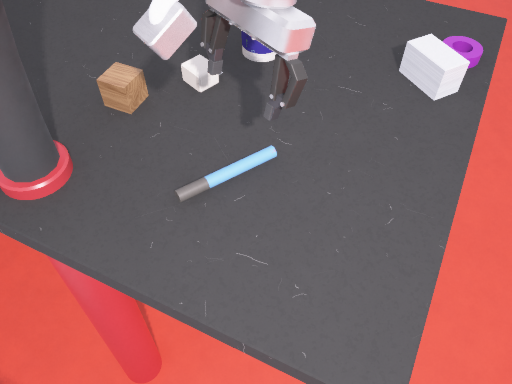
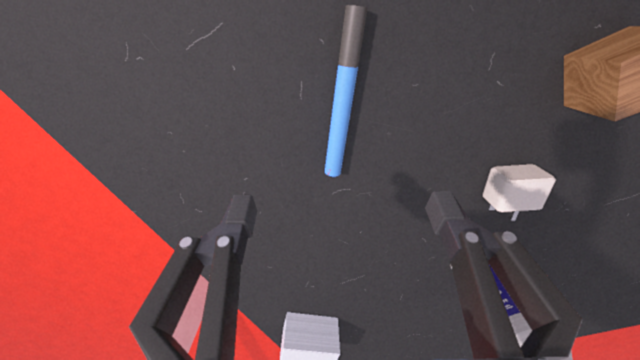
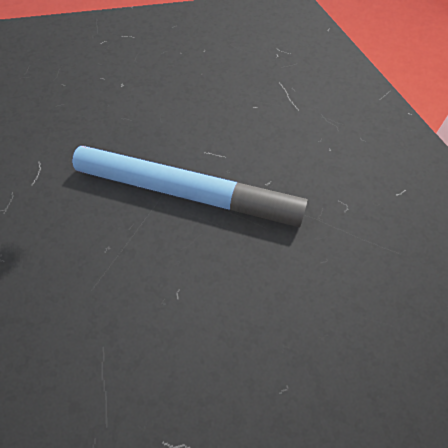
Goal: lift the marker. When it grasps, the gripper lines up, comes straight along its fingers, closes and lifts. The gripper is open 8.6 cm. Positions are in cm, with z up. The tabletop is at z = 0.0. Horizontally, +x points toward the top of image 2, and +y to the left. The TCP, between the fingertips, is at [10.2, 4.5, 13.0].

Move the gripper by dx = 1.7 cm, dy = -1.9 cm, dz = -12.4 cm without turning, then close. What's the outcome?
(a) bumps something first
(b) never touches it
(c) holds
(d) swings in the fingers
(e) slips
c
